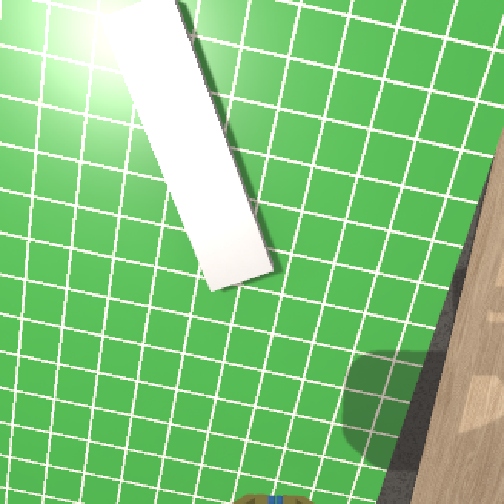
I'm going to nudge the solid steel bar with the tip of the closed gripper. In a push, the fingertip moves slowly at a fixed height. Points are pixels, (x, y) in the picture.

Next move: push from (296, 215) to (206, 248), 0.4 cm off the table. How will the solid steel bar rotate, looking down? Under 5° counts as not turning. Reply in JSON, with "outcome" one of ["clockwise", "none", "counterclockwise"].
{"outcome": "clockwise"}
